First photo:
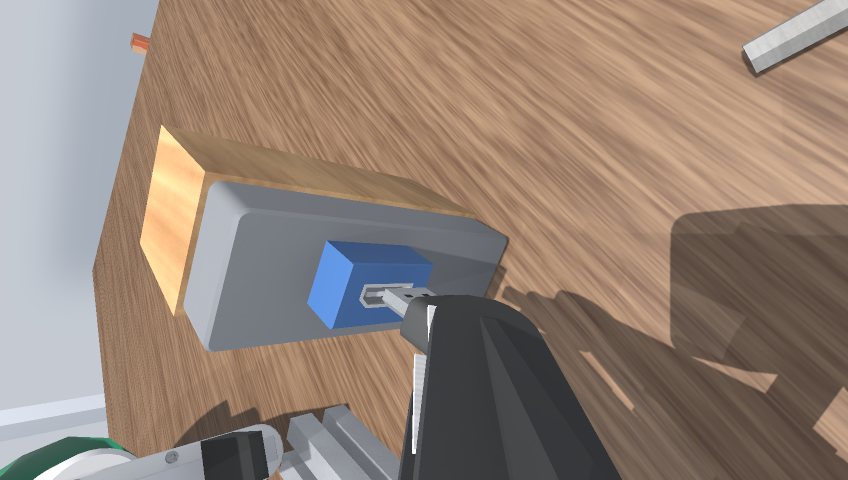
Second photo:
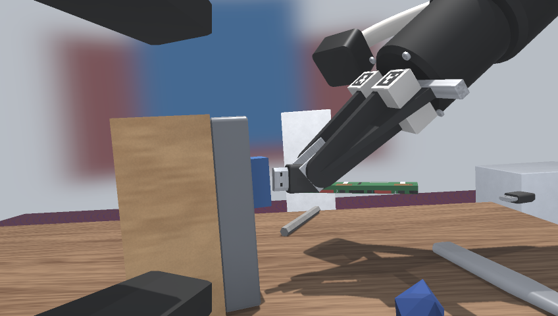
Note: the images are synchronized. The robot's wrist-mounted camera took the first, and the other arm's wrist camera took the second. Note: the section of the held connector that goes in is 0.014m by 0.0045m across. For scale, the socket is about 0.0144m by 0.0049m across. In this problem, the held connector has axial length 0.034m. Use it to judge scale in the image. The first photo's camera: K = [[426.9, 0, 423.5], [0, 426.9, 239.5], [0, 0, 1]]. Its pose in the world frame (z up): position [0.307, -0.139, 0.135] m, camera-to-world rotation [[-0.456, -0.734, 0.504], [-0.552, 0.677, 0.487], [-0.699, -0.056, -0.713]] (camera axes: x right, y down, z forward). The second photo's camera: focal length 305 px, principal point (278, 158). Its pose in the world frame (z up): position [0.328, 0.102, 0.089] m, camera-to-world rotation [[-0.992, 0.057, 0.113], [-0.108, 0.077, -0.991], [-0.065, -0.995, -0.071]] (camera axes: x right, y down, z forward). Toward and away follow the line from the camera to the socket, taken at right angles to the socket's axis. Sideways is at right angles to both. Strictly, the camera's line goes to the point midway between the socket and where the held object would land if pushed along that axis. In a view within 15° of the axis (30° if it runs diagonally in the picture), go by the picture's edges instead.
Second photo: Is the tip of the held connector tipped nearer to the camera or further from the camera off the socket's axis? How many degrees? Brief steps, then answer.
Tip at (273, 179)
20 mm back along its center line: (304, 177)
If it were straight, that would be at (304, 176)
The difference has a component of 0.7 px further from the camera
At about 0.56 px/mm, that's 0.7 / 0.56 = 1.2 mm
Its tail end leans asin(1.2 / 20) = 3° that way, so its tip points nearer to the camera
So: 3° nearer
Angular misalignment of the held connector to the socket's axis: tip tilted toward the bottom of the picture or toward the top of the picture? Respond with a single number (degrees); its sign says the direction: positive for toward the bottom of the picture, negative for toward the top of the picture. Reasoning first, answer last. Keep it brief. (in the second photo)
Tip at (273, 179)
20 mm back along its center line: (304, 177)
If it were straight, that would be at (304, 176)
The difference has a component of 1.6 px toward the bottom of the picture
At about 1.63 px/mm, that's 1.6 / 1.63 = 1.0 mm
Its tail end leans asin(1.0 / 20) = 3° that way, so its tip points toward the top of the picture
So: -3
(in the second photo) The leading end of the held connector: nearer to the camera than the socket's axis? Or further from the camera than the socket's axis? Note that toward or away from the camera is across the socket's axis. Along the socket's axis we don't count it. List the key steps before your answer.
The second photo: tip at (273, 179), socket at (266, 180)
The first photo: tip at (402, 295), socket at (386, 295)
Let g be the gap along the axis, d the offset away from the second photo's camera, and s the offset downward in the second photo
s ≈ 0.2 mm
In the second photo it looks 4.1 mm out along the axis: 0.97 g - 0.22 d = 4.1
In the first photo it looks -2.6 mm across the axis (down is positive): -0.92 d - 0.4 s = -2.6
Solving: g = 4.8 mm, d = 2.7 mm
So: further
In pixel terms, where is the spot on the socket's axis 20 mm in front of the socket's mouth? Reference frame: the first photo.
(437, 341)
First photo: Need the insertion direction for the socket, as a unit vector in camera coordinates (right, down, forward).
[-0.63, -0.42, 0.65]
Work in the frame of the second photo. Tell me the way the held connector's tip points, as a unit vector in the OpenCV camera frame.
[-0.95, 0.03, -0.32]
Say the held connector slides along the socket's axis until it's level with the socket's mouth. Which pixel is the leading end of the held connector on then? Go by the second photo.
(265, 180)
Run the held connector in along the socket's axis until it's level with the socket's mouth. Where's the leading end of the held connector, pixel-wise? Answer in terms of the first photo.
(391, 286)
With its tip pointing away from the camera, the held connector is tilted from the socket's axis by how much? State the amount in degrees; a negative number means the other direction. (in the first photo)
-1
